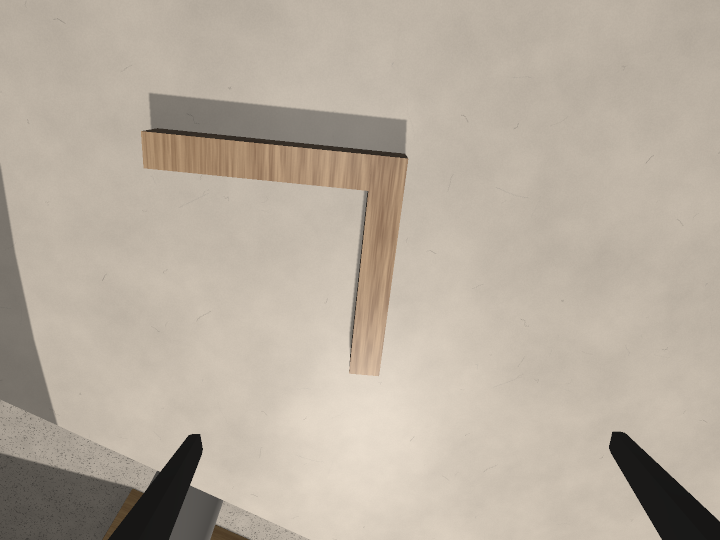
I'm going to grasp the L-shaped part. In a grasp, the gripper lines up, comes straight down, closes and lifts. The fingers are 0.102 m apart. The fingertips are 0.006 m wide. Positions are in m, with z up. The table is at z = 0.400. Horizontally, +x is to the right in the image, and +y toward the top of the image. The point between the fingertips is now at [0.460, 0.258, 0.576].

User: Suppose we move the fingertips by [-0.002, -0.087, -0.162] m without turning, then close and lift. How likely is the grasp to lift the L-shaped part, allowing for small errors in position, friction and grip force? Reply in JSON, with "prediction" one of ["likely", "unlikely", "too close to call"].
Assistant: {"prediction": "too close to call"}

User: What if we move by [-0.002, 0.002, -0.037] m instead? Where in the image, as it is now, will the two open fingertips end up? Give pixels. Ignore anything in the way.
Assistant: [231, 355] and [546, 352]

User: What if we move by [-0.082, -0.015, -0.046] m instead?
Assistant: [19, 381] and [304, 379]

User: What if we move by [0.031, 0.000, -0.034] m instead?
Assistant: [334, 366] and [656, 364]

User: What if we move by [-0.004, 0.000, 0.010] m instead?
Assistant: [170, 472] and [615, 470]

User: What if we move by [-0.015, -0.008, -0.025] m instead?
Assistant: [185, 404] and [516, 402]

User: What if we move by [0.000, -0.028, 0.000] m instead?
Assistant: [214, 523] and [590, 522]

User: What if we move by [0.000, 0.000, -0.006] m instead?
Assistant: [209, 425] and [598, 423]
